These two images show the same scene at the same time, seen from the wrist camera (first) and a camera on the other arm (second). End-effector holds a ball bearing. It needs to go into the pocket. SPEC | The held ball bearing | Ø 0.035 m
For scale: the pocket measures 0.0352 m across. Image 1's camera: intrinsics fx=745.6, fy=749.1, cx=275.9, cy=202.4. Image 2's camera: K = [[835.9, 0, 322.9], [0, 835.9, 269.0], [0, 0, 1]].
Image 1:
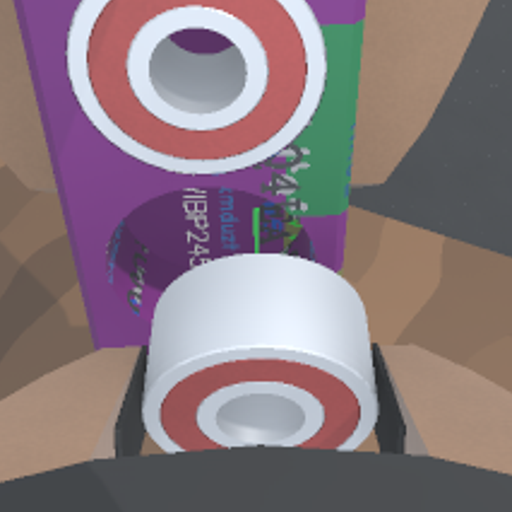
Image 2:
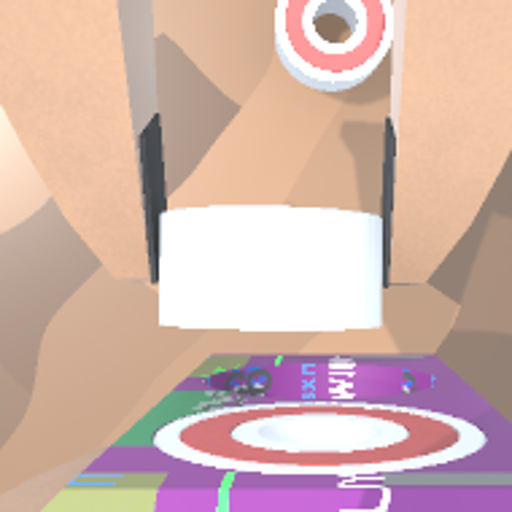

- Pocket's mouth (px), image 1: [211, 269]
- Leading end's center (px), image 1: [260, 327]
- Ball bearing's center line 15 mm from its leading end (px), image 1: [260, 407]
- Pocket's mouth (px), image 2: [320, 378]
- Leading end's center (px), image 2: [270, 324]
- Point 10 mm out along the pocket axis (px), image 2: [320, 312]
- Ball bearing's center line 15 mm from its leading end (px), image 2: [272, 229]
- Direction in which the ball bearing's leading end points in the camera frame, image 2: [-0.01, 1.00, -0.02]
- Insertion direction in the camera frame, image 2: [0.00, 1.00, 0.02]
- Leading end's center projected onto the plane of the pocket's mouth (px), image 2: [271, 373]
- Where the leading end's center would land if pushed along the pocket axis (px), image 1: [259, 292]

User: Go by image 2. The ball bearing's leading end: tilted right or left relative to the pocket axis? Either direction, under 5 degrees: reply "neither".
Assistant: neither

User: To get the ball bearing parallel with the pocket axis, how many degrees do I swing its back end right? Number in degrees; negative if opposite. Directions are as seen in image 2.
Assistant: -1

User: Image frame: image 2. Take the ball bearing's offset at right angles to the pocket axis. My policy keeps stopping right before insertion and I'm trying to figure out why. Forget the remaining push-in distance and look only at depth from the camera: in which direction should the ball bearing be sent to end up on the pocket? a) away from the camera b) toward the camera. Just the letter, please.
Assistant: b

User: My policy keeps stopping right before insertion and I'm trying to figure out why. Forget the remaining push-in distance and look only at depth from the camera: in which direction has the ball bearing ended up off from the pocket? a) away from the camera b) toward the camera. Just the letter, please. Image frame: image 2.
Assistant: a

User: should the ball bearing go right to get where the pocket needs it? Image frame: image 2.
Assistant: yes

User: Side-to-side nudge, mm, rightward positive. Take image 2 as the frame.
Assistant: 7.7 mm

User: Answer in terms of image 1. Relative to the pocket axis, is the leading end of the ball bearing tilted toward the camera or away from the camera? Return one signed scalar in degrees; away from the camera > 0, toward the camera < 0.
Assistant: -2
